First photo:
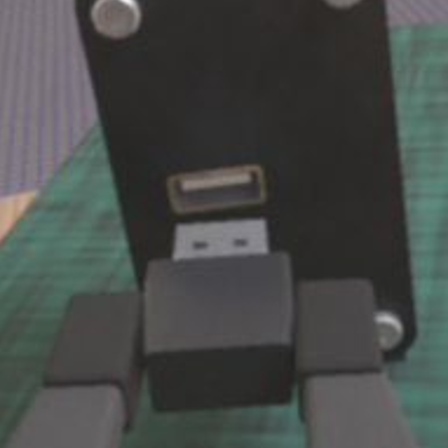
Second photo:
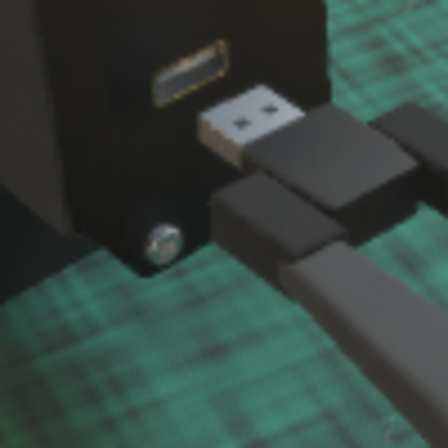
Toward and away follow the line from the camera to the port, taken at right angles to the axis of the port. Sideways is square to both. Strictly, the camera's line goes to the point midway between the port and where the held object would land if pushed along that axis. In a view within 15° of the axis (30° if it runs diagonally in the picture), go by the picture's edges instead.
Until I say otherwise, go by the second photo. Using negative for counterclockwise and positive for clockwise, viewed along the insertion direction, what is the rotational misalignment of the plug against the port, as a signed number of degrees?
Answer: +4°
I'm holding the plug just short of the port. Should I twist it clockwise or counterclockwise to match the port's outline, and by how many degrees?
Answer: Counterclockwise, 4 degrees.
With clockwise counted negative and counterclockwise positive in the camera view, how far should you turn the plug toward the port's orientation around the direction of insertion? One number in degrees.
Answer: +4°
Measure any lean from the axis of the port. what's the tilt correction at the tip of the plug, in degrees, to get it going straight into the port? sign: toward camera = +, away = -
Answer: -2°
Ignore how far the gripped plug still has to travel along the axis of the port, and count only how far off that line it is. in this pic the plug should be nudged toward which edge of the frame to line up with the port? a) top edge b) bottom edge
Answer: a
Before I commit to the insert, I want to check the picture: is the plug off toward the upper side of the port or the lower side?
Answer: It's off toward the lower side in the picture.
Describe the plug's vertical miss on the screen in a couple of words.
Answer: Too far down
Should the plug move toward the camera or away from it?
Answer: toward
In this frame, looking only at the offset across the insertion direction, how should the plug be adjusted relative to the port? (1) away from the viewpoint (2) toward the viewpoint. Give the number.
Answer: 2
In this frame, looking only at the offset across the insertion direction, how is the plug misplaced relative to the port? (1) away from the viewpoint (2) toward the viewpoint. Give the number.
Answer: 1
